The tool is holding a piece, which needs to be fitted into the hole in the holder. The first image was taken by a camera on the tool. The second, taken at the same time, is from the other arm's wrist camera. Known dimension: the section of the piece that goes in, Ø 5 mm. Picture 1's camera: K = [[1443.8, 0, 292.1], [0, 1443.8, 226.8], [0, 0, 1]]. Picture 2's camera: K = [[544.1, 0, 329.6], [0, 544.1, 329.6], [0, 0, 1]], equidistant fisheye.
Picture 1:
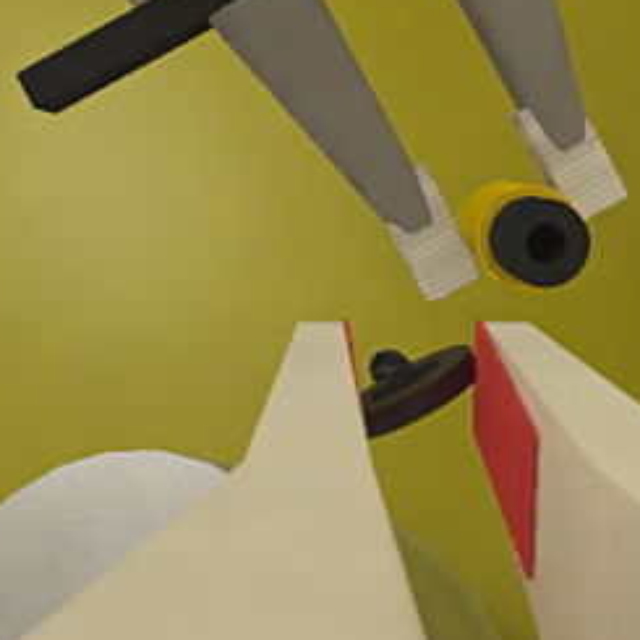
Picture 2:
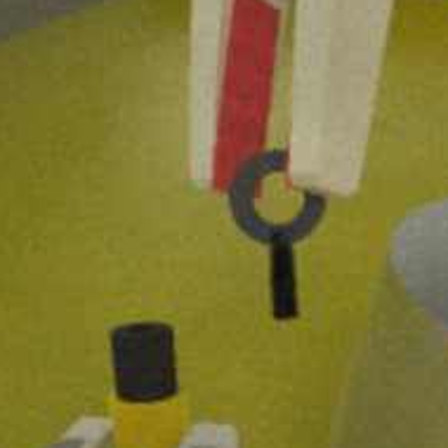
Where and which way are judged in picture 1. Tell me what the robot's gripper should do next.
Tilt the piece's tail end 3.2° left, pivoting on its leading end. Move the piece 20.0 mm right and 15.7 mm up in the image. Then guide it straight in.
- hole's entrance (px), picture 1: (546, 243)
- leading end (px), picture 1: (388, 368)
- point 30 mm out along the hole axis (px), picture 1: (595, 260)
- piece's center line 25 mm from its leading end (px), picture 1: (416, 398)
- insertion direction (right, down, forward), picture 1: [0.00, -0.05, 1.00]
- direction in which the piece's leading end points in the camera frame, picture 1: [-0.06, -0.03, 1.00]
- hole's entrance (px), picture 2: (141, 328)
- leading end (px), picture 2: (285, 317)
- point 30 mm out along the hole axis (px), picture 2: (134, 154)
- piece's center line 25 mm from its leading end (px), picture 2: (276, 172)
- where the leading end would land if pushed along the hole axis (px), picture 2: (285, 324)
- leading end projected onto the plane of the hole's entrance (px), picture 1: (387, 366)
